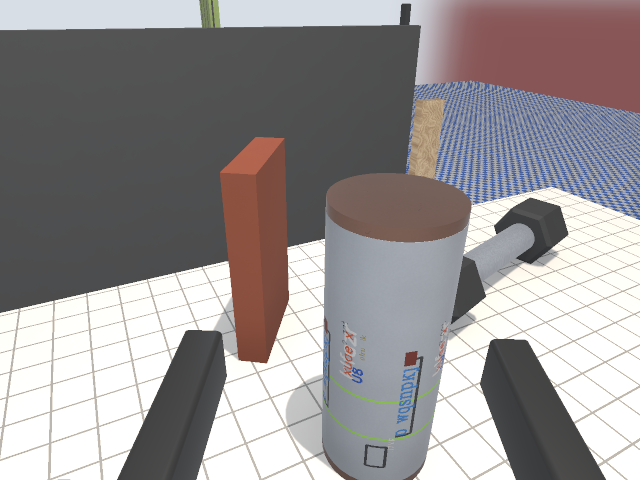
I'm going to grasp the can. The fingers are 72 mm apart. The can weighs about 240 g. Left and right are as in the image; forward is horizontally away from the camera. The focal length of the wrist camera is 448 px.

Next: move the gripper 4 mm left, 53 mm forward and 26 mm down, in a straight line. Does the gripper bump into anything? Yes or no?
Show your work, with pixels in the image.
Path of the gripper's tip: (353, 355) to (331, 313)
Height above the table: 110 mm to 84 mm
After 43 mm, a finger hits the can at (439, 309).
Answer: Yes

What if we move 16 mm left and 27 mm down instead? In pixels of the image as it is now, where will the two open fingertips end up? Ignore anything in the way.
(182, 419) and (415, 427)

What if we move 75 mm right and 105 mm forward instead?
(419, 205) and (568, 209)
